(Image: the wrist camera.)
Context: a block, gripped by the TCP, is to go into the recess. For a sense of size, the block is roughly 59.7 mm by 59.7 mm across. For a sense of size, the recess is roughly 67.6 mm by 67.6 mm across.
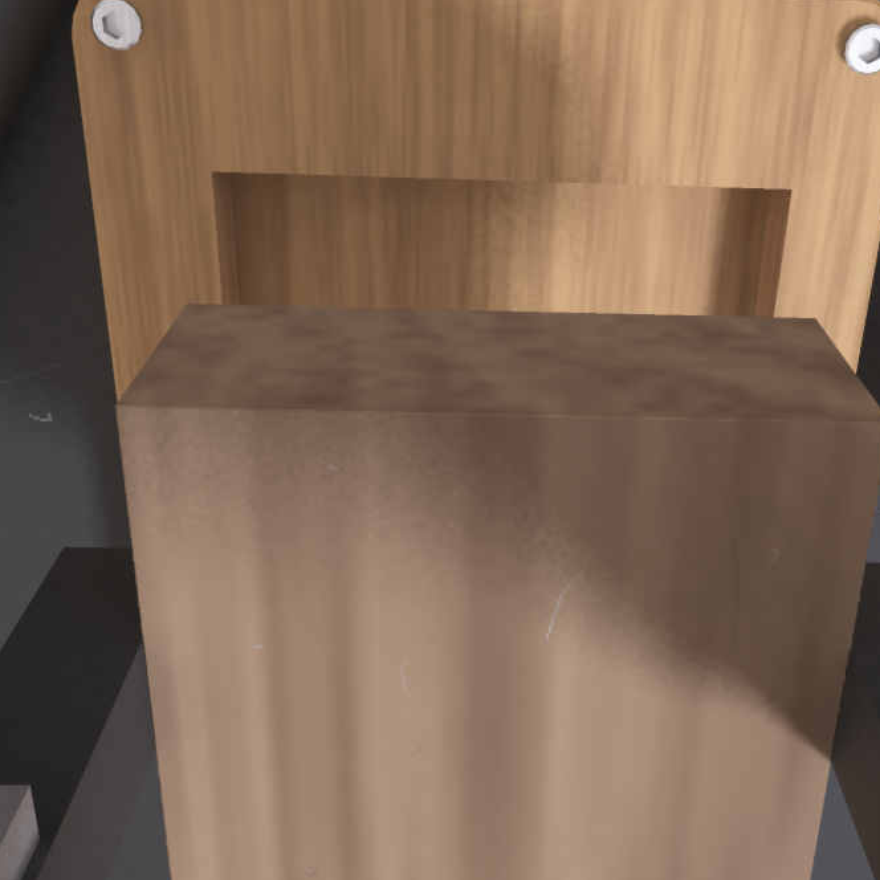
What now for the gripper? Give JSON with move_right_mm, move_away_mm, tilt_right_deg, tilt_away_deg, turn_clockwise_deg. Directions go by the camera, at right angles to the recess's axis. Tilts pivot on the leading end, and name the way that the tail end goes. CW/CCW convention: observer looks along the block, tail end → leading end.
{"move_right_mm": 0.0, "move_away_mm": 0.0, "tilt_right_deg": 0, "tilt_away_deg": 2, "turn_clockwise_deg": 0}
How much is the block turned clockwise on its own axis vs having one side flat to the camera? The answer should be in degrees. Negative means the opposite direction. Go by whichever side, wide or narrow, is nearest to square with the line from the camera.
1.6
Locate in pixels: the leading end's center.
(495, 580)
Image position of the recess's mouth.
(495, 439)
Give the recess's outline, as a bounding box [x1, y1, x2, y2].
[211, 171, 792, 656]
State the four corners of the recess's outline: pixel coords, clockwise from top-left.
(211, 171), (792, 189), (725, 656), (248, 646)
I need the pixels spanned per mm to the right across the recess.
7.8
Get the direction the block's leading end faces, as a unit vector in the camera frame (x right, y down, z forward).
[-0.01, -0.43, 0.90]
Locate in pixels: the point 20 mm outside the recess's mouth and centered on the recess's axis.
(495, 518)
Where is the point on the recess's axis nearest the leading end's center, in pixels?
(495, 580)
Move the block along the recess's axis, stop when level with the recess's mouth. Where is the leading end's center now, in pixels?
(495, 439)
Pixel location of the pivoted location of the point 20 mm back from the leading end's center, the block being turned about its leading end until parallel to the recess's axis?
(495, 702)
